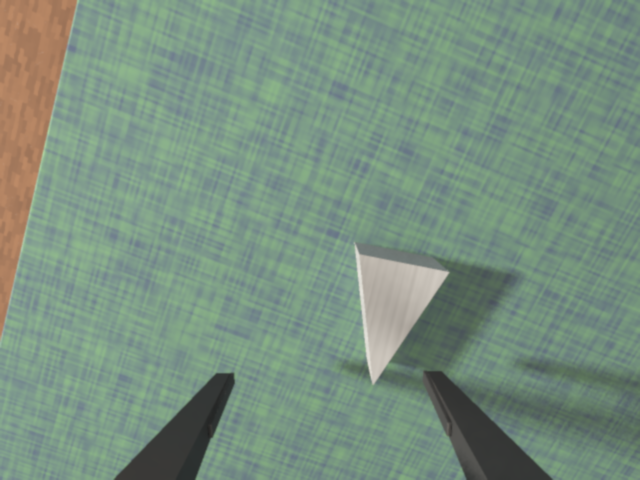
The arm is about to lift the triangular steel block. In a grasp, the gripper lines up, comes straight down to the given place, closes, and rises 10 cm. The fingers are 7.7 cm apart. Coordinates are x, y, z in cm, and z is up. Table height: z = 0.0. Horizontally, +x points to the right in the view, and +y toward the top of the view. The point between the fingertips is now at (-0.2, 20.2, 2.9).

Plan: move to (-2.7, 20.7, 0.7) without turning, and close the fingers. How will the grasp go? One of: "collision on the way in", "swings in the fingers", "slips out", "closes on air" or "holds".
collision on the way in

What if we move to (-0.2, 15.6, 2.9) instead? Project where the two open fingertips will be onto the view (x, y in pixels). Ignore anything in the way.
(239, 472) and (416, 471)

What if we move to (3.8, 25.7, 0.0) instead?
(331, 234) and (501, 231)

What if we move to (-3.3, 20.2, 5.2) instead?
(129, 413) and (347, 412)

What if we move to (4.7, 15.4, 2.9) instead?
(350, 477) and (527, 477)

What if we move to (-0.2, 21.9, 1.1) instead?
(242, 321) and (414, 319)

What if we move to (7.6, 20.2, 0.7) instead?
(410, 351) and (576, 349)
